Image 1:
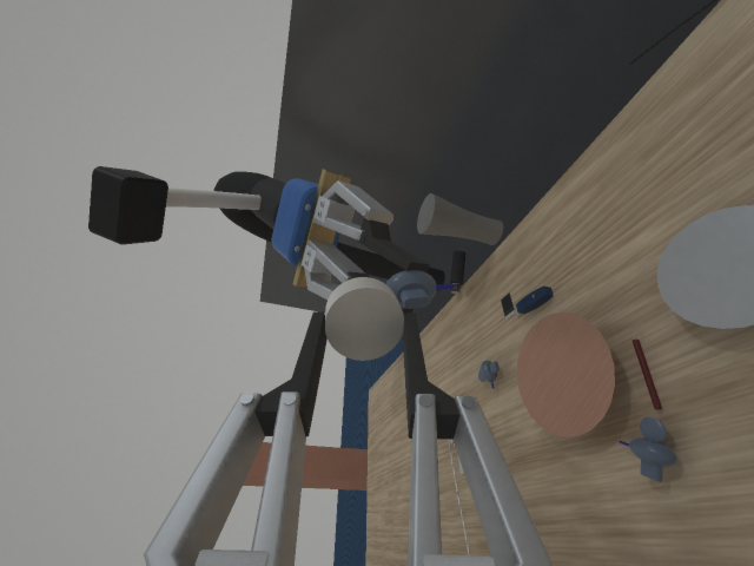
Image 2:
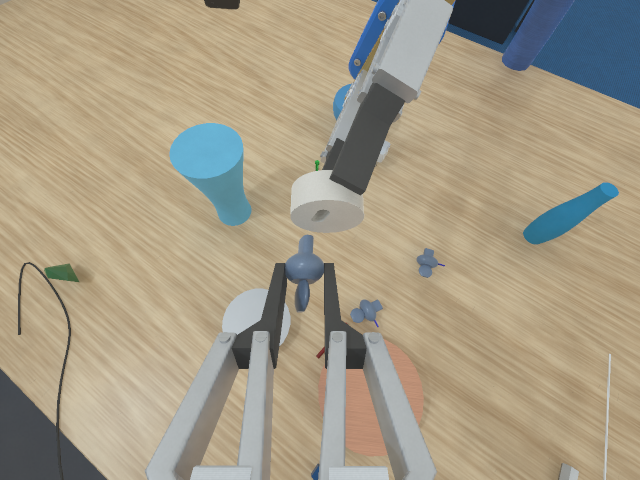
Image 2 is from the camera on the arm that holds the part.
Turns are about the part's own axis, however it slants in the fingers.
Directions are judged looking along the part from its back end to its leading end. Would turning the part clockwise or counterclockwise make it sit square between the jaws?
Counterclockwise
